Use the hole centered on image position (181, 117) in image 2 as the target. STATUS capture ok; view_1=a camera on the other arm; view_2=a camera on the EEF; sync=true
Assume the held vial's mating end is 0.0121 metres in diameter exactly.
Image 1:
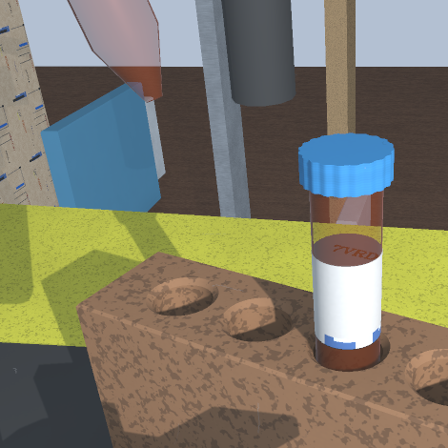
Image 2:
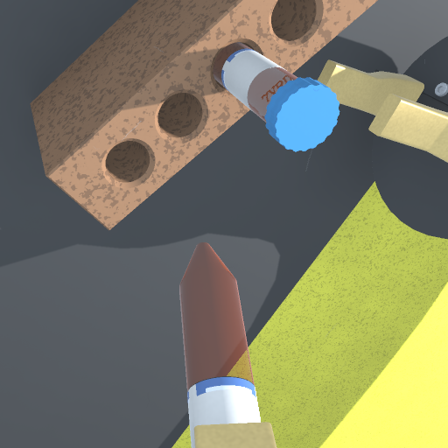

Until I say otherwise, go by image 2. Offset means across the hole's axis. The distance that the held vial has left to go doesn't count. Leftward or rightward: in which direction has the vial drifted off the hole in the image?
Leftward
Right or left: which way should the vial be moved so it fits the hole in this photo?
right
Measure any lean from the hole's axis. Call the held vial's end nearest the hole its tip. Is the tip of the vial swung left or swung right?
It's swung right.
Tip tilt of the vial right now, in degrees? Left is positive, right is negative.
-12.7°
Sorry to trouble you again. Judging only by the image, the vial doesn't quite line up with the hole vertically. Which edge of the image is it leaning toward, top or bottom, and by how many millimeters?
Bottom, 12.6 mm
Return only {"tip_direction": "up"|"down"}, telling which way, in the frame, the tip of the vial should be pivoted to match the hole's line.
{"tip_direction": "down"}
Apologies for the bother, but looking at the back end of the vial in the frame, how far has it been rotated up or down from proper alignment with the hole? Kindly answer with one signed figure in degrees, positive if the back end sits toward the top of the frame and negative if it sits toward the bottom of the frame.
-14.9°
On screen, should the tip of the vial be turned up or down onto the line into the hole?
down
